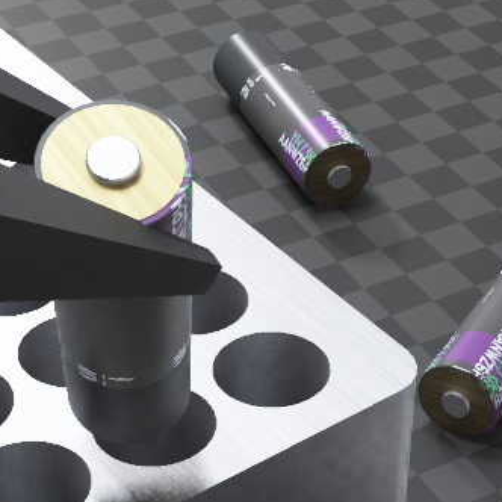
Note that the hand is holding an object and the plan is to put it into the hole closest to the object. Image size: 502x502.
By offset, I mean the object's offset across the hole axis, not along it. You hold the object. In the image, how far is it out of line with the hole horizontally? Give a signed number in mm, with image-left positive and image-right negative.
+4.0 mm
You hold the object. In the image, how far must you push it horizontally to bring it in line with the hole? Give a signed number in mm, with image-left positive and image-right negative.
-4.0 mm
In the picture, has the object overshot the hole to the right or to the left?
It has overshot to the left.
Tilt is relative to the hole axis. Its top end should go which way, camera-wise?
Away from the camera.
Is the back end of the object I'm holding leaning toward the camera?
Yes.
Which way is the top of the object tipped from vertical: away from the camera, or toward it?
toward
